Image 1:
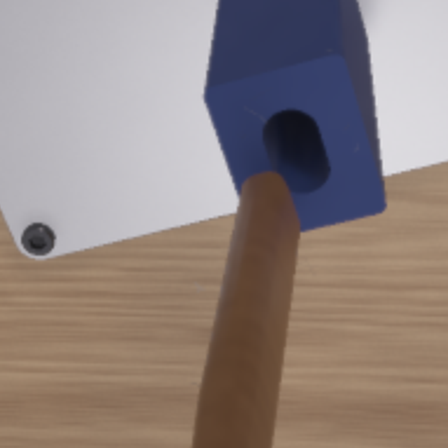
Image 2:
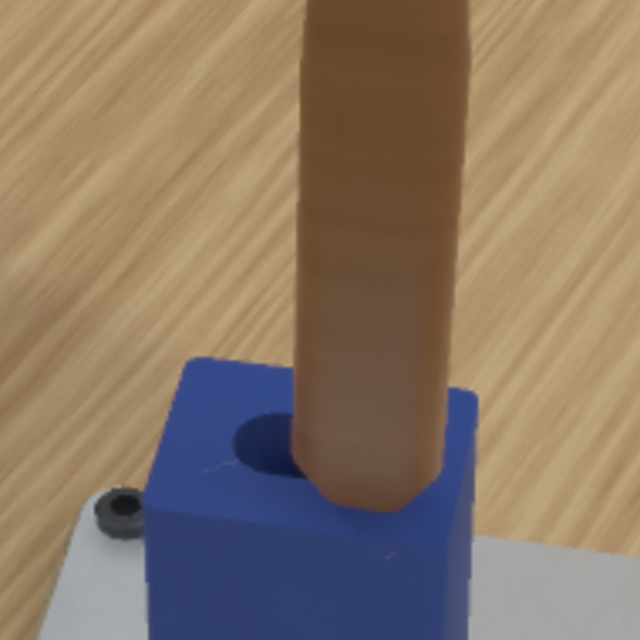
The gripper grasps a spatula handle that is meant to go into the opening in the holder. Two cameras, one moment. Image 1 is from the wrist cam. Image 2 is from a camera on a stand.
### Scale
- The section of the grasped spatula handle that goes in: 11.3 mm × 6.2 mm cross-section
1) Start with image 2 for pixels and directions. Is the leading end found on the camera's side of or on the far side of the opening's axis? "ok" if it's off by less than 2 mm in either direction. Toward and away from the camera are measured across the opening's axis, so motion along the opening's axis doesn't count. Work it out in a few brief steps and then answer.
Image 2: leading end at (364, 490), opening at (311, 447)
Image 1: leading end at (273, 193), opening at (296, 152)
Let g be the gap along the axis, d the offset away from image 2's camera, and s the offset to the right in image 2
s ≈ 4.0 mm
In image 2 it looks -3.2 mm out along the axis: 0.74 g + 0.67 d - 0.01 s = -3.2
In image 1 it looks -2.9 mm across the axis (right is positive): 0.9 d + 0.43 s = -2.9
Solving: g = 0.4 mm, d = -5.1 mm
Answer: camera's side

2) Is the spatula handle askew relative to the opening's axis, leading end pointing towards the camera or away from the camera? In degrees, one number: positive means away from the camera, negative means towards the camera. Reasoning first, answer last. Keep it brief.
If it were straight, the spatula handle would be seen about 47° from end-on
It's seen about 42° from end-on
Its tail end leans 47 - 42 = 5° towards the camera, so its leading end points away from the camera
Answer: 5

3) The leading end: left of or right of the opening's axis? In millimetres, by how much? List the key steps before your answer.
Leading end at (364, 490), opening at (311, 447)
Gap along the axis ≈ 0.4 mm
Pushed straight in, it lands at (364, 494)
Its miss has a component of 53.5 px right
Scale that way ≈ 13.26 px/mm
Offset = 53.5 / 13.26 = 4.0 mm
Answer: right, 4.0 mm

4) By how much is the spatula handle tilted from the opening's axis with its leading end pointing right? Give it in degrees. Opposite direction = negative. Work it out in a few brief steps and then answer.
Leading end at (364, 490)
30 mm back along its center line: (378, 202)
If it were straight, that would be at (370, 177)
The difference has a component of 8.4 px right
At about 14.59 px/mm, that's 8.4 / 14.59 = 0.6 mm
Its tail end leans asin(0.6 / 30) = 1° that way, so its leading end points left
Answer: -1
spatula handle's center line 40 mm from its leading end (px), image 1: (239, 400)
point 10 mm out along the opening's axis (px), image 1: (296, 190)
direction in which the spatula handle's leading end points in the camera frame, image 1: [0.14, -0.54, 0.83]
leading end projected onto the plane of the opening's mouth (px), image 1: (273, 192)
